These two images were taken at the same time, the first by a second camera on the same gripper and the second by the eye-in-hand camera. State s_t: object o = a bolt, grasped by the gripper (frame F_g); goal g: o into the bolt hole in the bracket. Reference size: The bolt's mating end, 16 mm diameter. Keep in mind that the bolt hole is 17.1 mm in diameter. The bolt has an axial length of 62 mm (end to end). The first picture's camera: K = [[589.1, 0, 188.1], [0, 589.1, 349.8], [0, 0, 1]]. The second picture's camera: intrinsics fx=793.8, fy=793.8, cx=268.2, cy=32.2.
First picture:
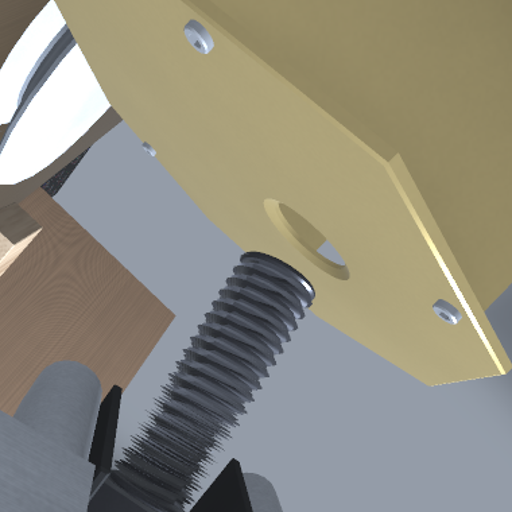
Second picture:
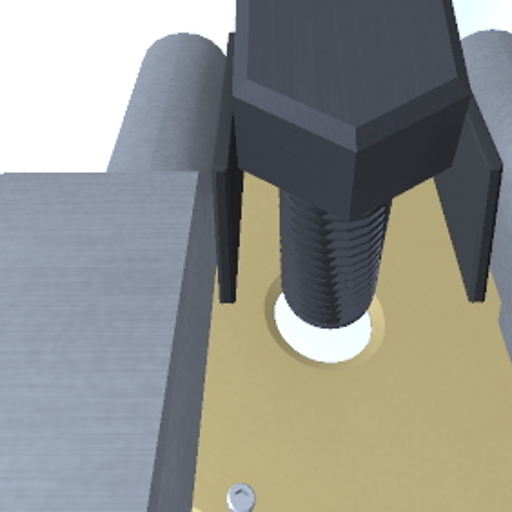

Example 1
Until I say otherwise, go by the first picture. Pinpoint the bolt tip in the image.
(279, 274)

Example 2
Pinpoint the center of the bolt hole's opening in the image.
(305, 240)

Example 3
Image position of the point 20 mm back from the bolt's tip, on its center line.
(223, 366)

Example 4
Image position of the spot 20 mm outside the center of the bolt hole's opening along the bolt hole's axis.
(230, 319)

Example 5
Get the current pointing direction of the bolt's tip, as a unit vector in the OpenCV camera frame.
[0.52, -0.84, 0.14]

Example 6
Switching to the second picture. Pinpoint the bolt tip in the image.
(328, 284)

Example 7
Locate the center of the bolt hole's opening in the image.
(324, 313)

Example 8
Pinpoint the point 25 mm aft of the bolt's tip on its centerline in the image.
(334, 208)

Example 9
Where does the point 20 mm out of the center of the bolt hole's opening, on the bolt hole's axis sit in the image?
(348, 237)

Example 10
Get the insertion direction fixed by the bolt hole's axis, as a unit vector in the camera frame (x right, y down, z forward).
[-0.14, 0.80, 0.58]

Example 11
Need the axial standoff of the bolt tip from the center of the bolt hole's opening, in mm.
7.8

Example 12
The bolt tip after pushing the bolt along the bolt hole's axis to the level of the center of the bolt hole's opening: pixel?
(319, 312)

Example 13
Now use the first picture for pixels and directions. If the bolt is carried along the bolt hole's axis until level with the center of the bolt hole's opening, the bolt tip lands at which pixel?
(308, 243)

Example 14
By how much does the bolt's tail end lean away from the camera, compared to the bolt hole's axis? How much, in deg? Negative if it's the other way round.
-9.3

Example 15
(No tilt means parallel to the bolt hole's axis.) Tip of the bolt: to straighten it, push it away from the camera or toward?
Toward

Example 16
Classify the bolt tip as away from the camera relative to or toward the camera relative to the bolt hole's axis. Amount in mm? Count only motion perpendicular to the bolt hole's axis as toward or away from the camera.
0.3 mm away
